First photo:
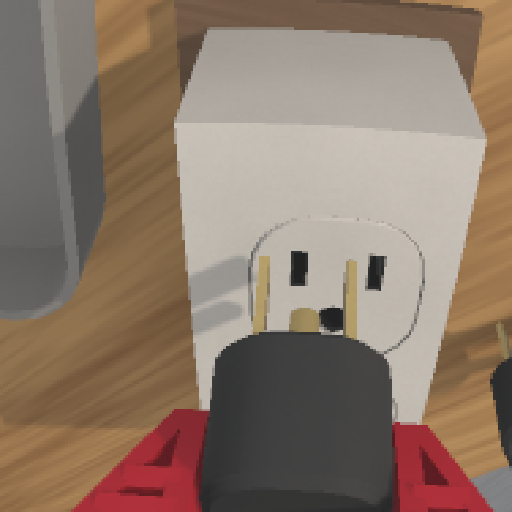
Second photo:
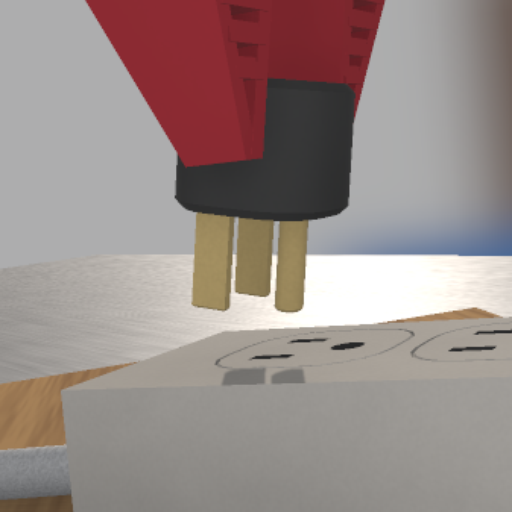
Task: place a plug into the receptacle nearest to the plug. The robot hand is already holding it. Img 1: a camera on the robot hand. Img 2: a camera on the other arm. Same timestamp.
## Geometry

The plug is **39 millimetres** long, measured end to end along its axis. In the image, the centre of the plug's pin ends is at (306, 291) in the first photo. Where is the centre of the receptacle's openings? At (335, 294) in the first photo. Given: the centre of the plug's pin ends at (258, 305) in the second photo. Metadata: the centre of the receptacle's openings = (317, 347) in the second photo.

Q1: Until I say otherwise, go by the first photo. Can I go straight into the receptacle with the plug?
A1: No. Tilt the plug's back end 11° nearer to the camera, pivoting on its leading end. Move the plug 4.7 mm to the right and 7.8 mm further from the camera. Then slide it straight in.
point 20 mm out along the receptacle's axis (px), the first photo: (336, 379)
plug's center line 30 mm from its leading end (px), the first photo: (297, 466)
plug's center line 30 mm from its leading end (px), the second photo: (268, 130)
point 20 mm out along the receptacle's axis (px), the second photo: (305, 232)
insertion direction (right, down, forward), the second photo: [0.11, 0.99, 0.00]
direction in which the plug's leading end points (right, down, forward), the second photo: [-0.07, 1.00, 0.06]
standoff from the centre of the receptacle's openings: 8.6 mm
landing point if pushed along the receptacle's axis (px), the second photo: (263, 355)
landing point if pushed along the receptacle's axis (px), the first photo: (307, 258)
